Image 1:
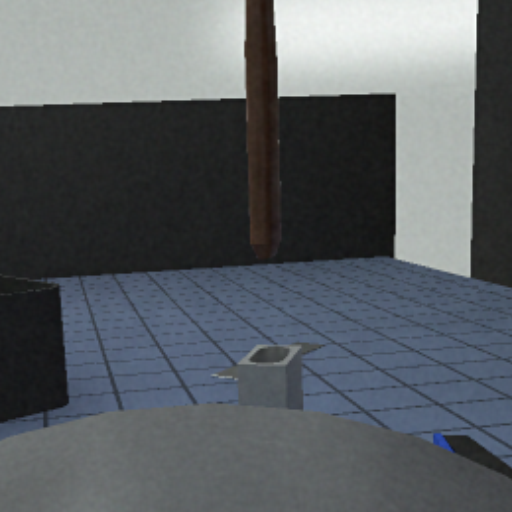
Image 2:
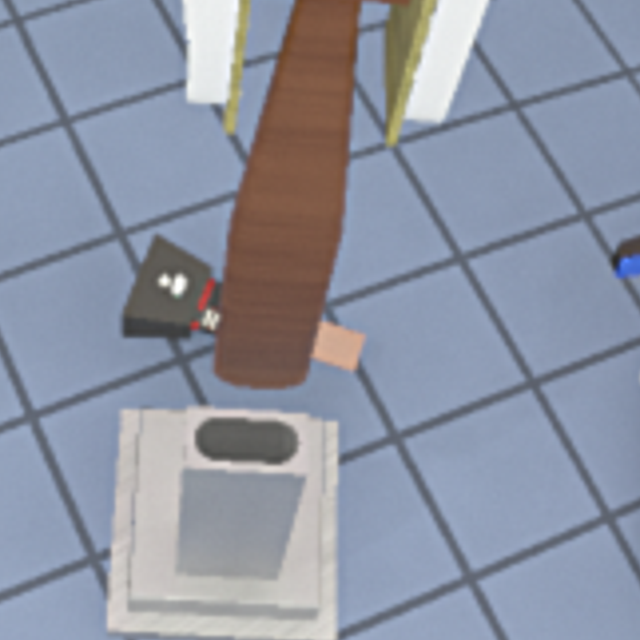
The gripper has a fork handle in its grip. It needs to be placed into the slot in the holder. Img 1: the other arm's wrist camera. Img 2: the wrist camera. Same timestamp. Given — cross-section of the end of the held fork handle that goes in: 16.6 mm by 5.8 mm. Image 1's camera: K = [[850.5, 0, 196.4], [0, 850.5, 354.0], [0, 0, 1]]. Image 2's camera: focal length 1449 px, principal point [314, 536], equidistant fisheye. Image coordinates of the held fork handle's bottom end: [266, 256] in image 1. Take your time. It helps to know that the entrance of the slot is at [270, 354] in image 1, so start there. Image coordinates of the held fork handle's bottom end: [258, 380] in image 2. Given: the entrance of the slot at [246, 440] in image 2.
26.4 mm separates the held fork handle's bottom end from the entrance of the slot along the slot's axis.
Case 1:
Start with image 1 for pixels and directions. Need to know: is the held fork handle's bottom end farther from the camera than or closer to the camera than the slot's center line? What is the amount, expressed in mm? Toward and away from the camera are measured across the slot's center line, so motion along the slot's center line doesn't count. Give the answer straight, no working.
0.0 mm
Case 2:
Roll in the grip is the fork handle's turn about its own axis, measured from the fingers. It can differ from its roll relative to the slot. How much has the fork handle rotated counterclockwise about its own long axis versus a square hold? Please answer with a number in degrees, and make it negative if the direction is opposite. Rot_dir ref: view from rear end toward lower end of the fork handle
0
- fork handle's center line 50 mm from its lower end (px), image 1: [261, 56]
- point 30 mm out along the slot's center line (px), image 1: [267, 242]
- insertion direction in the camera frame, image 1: [0.04, 0.97, 0.22]
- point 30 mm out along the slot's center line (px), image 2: [259, 368]
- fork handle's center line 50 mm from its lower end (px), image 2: [286, 225]
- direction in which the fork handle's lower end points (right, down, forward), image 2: [-0.11, 0.35, 0.93]
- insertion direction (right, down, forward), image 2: [-0.11, 0.35, 0.93]
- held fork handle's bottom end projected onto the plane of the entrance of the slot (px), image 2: [247, 442]
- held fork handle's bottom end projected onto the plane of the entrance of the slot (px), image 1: [269, 354]
